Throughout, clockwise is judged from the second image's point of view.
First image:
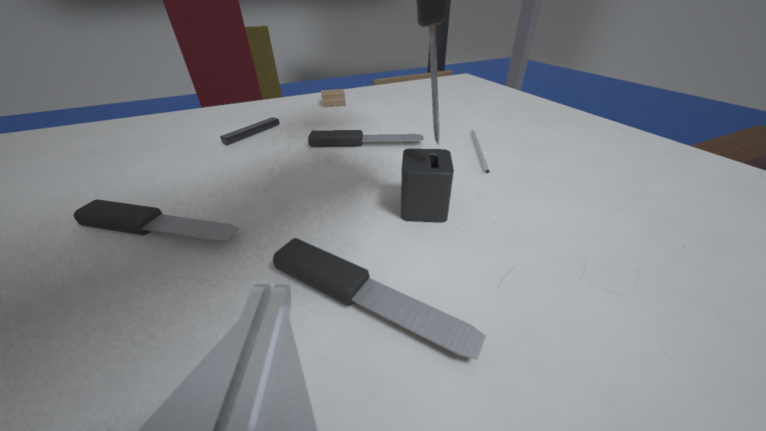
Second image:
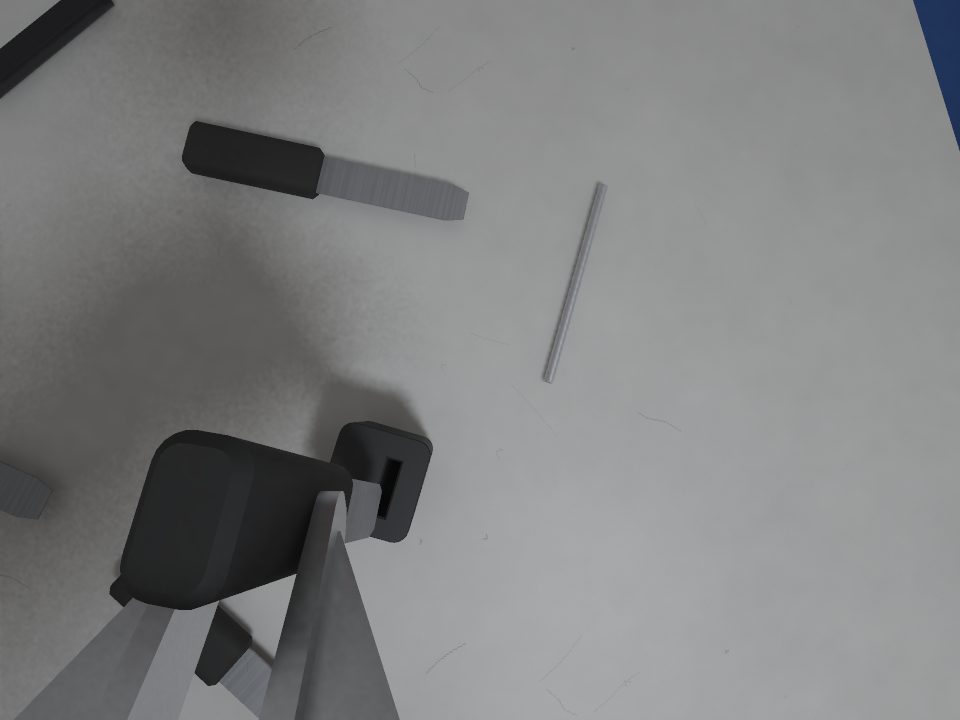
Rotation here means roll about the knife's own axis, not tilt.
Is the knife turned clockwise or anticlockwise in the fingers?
Clockwise
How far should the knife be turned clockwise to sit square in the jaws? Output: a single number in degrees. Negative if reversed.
-9
